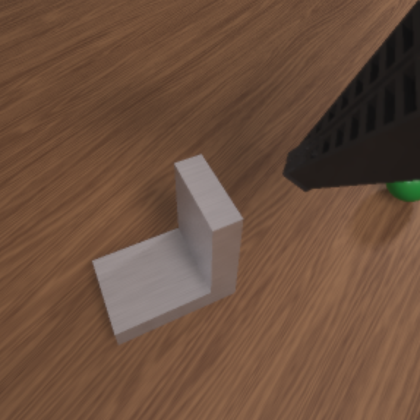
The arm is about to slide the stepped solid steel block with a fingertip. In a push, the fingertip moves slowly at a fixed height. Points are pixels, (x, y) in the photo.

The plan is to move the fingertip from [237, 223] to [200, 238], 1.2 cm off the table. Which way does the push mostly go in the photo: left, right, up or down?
left

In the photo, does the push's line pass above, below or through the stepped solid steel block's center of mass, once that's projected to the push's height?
Above it

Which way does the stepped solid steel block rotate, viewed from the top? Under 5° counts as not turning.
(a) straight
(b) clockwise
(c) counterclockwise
c
